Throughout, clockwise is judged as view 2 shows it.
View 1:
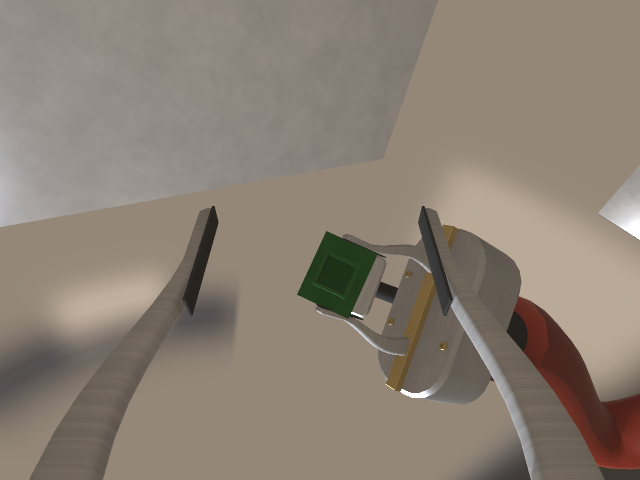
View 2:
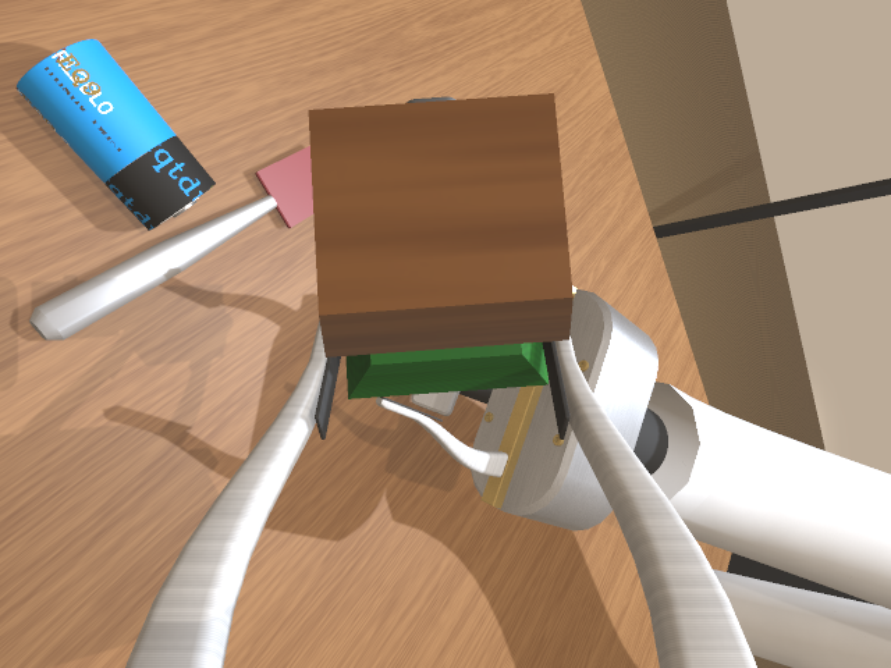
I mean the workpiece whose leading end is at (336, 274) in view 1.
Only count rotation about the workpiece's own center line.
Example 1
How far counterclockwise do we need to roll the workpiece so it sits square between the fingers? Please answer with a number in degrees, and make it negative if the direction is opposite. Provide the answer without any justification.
-4.1

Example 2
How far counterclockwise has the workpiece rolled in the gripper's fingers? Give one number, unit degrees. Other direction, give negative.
+4.1

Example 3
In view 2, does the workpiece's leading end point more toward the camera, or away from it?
Away
